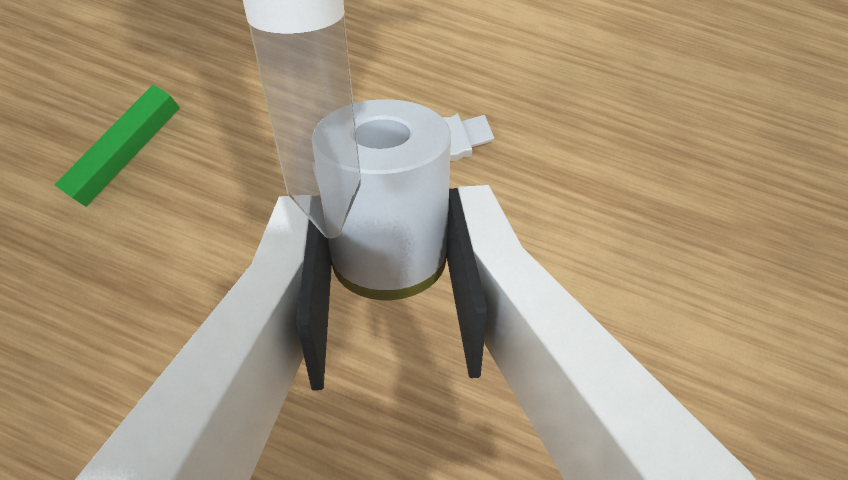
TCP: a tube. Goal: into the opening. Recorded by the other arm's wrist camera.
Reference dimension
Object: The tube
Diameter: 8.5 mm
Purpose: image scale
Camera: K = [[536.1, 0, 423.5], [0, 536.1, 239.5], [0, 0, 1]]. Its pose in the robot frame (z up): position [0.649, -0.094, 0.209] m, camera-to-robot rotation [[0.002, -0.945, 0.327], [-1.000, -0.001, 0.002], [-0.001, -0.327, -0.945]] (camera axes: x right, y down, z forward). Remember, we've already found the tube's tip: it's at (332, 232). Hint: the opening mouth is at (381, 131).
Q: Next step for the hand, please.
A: Move the tube 8.2 mm to the right and 23.2 mm further from the camera. Then guide it straight in.
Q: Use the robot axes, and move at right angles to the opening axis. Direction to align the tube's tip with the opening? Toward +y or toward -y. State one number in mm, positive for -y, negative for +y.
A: 4.7
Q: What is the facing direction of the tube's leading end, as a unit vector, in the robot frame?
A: [-0.46, 0.00, -0.89]
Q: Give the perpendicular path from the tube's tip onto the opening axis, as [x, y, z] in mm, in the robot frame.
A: [21.3, -4.7, -11.6]
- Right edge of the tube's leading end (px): (340, 231)
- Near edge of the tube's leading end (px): (332, 238)
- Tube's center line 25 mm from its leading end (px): (299, 32)
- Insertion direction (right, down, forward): [0.00, 0.74, 0.67]
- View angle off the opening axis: 59.2 deg
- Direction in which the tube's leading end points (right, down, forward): [0.00, 0.73, 0.68]
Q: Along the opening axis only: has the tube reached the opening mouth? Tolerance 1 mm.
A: Yes
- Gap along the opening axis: 0.2 mm
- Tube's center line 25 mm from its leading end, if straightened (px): (300, 30)
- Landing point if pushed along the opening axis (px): (332, 233)
